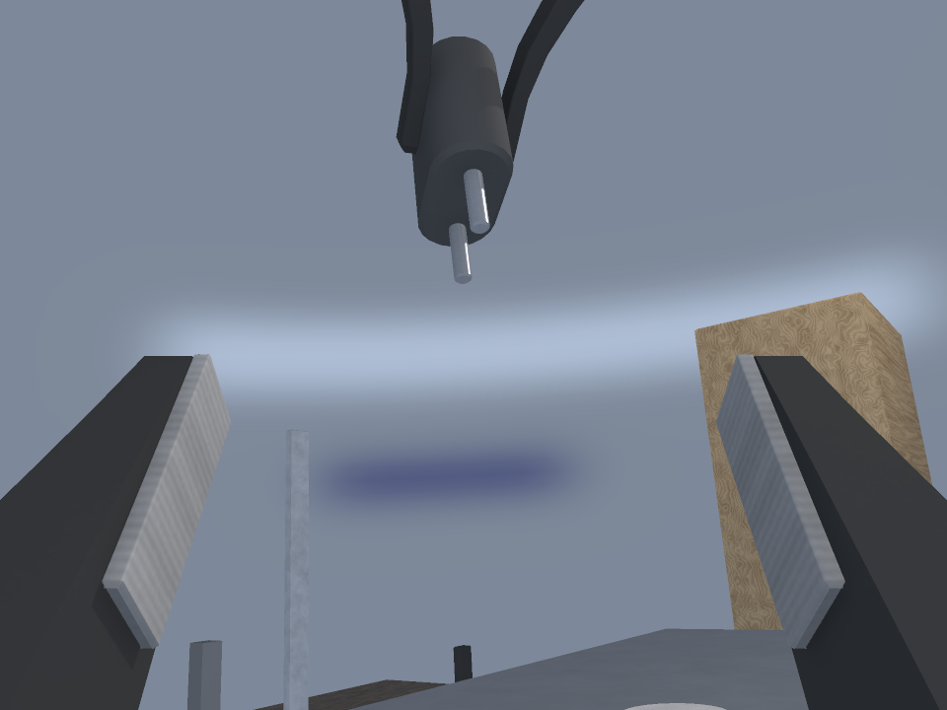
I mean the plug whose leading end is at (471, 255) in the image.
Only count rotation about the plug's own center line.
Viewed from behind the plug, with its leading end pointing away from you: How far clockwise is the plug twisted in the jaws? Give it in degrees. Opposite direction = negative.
+5.7
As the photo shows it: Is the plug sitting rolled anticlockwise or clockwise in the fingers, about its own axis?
anticlockwise
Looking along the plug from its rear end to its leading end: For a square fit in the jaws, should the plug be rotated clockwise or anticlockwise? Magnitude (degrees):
anticlockwise, 5.7°
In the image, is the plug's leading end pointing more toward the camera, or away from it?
toward
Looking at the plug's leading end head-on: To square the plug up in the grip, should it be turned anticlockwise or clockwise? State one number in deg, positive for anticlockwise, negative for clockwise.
-5.7
